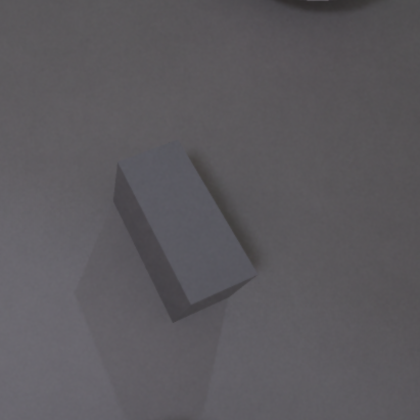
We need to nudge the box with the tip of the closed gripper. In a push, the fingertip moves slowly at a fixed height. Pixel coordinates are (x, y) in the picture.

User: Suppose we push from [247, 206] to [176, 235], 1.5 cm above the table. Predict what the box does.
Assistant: It slides along with almost no turn.
